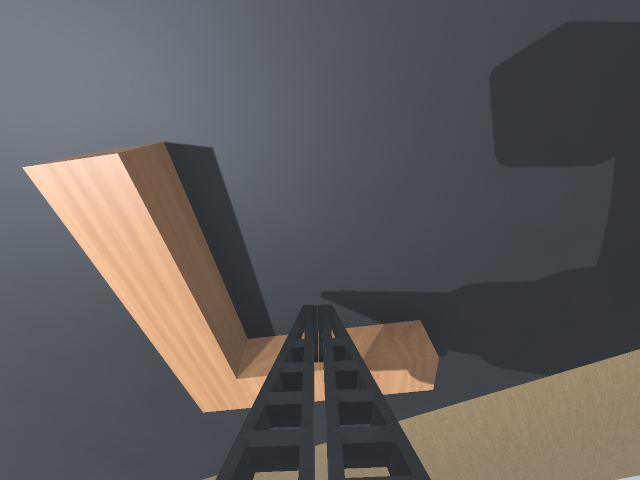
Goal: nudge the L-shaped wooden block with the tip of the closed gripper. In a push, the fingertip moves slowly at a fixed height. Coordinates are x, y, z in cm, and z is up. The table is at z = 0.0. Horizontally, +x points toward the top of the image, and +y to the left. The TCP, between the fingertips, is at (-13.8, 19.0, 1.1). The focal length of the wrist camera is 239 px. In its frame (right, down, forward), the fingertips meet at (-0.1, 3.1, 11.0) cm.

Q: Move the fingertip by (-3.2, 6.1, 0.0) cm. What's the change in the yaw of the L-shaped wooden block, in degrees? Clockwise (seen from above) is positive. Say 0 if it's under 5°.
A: 0

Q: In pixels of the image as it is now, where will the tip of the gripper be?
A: (200, 354)

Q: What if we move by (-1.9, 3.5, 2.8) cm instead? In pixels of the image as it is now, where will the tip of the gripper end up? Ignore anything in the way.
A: (230, 398)
